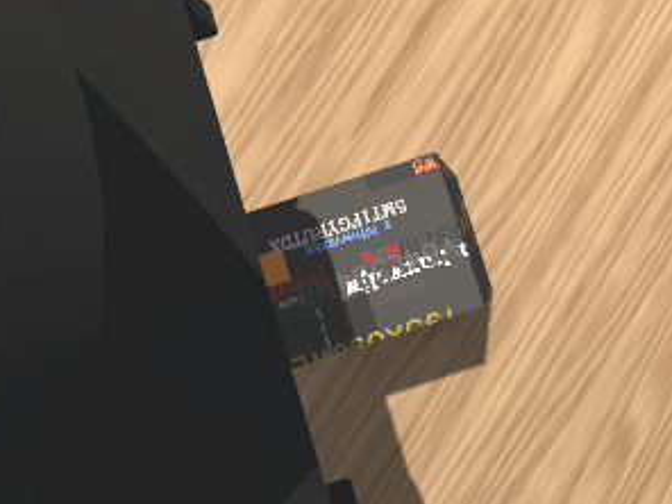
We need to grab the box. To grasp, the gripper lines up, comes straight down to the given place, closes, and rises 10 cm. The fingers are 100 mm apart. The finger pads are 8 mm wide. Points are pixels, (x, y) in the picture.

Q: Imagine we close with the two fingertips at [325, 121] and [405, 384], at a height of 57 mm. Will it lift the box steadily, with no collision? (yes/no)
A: yes
